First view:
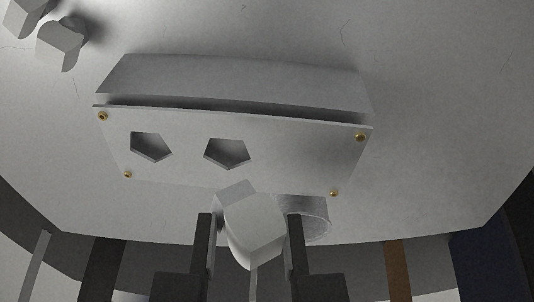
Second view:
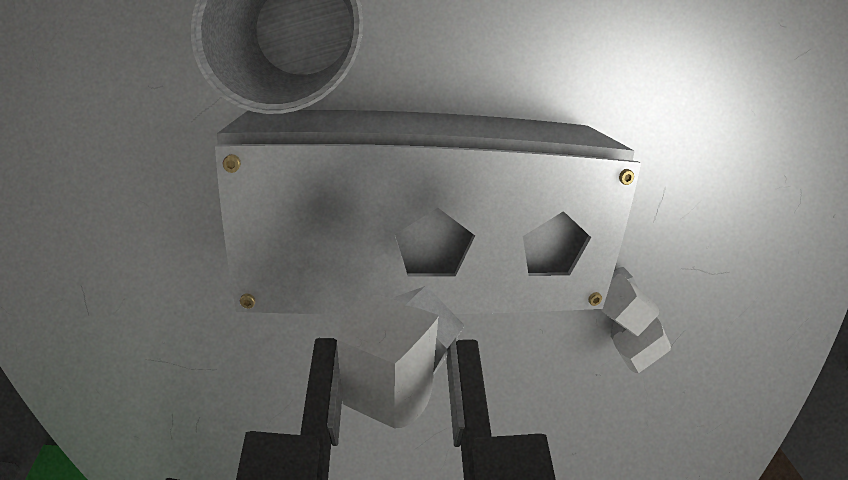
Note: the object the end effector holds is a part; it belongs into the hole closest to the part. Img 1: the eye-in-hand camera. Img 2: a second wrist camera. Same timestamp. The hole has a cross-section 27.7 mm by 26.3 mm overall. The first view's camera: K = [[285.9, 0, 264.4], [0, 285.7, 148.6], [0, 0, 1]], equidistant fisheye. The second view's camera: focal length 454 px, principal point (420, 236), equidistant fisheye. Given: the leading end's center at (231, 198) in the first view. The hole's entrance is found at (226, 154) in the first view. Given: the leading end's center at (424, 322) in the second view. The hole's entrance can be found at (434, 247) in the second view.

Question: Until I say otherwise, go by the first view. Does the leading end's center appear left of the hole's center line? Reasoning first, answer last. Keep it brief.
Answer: Leading end at (231, 198), hole at (226, 154)
Gap along the axis ≈ 32.2 mm
Pushed straight in, it lands at (238, 145)
Its miss has a component of 10.5 px right
Scale that way ≈ 1.89 px/mm
Offset = 10.5 / 1.89 = 5.6 mm
Answer: No
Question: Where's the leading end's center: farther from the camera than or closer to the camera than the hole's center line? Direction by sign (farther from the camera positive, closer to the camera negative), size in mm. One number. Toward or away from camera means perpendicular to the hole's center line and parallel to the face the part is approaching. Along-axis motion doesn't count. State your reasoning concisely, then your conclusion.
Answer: The first view: leading end at (231, 198), hole at (226, 154)
The second view: leading end at (424, 322), hole at (434, 247)
Let g be the gap along the axis, d the offset away from the first view's camera, and s the offset to the right in the first view
s ≈ 5.6 mm
In the first view it looks 19.2 mm out along the axis: 0.77 g + 0.64 d - 0.02 s = 19.2
In the second view it looks 20.0 mm out along the axis: 0.48 g - 0.8 d - 0.38 s = 20.0
Solving: g = 32.1 mm, d = -8.4 mm
Answer: -8.4
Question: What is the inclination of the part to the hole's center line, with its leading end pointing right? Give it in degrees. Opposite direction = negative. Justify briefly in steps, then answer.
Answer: Leading end at (231, 198)
30 mm back along its center line: (266, 252)
If it were straight, that would be at (223, 261)
The difference has a component of 41.6 px right
At about 2.5 px/mm, that's 41.6 / 2.5 = 16.6 mm
Its rear end leans asin(16.6 / 30) = 34° that way, so its leading end points left
Answer: -34
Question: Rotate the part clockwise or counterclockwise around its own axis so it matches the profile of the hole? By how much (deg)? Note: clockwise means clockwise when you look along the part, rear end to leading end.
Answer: Clockwise, 1 degree
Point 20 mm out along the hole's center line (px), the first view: (221, 184)
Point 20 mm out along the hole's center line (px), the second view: (443, 277)
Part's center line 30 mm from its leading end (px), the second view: (367, 385)
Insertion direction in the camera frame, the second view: [-0.11, -0.44, 0.89]
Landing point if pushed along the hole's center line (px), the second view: (414, 266)
